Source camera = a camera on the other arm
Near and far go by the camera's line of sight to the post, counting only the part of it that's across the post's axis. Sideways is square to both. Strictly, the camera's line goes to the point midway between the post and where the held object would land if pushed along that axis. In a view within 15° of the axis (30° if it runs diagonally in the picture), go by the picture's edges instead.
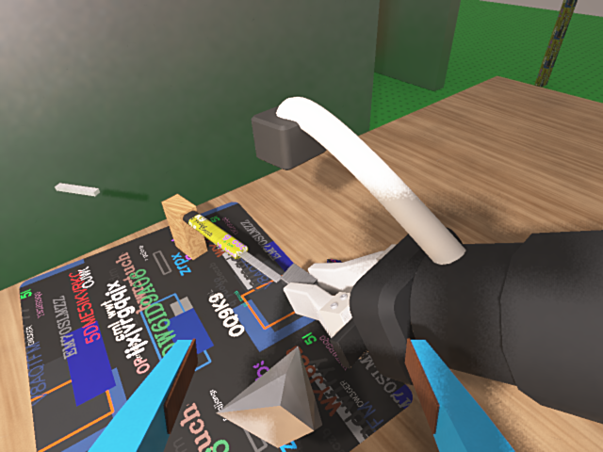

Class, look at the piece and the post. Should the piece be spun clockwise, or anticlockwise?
clockwise
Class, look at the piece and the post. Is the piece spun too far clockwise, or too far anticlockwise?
anticlockwise
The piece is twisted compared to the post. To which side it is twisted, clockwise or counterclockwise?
Counterclockwise
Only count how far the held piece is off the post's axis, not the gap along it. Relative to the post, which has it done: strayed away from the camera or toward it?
away
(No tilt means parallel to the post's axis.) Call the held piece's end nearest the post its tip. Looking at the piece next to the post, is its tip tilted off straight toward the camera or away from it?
Its tip is tilted off toward the camera.
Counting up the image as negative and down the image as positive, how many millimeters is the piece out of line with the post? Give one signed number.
-7.4 mm
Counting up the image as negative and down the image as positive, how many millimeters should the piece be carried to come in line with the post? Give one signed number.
+7.4 mm
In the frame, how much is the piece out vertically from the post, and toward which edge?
7.4 mm, toward the top edge
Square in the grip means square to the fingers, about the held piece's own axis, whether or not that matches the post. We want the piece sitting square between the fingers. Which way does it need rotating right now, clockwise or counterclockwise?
It needs rotating clockwise, by 15°.
